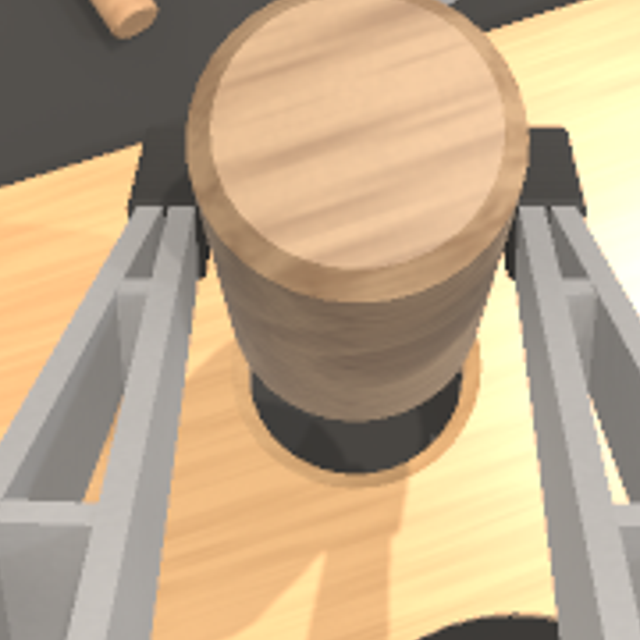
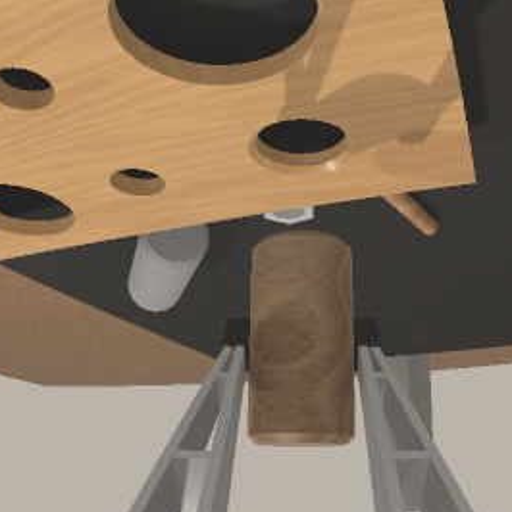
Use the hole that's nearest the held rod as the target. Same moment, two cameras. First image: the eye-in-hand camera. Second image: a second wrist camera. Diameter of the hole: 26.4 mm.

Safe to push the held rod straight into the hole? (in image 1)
Yes. It's lined up and straight, so guide it straight in.
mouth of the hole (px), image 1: (355, 365)
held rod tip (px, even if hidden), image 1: (355, 302)
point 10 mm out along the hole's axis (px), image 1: (355, 346)
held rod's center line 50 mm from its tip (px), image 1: (357, 133)
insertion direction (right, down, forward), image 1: [0.02, 0.43, 0.90]
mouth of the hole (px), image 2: (301, 149)
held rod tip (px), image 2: (301, 246)
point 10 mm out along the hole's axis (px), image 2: (301, 179)
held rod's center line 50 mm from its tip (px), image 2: (301, 439)
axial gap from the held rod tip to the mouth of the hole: 30.2 mm
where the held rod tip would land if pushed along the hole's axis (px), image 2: (301, 149)
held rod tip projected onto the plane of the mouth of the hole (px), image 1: (355, 364)
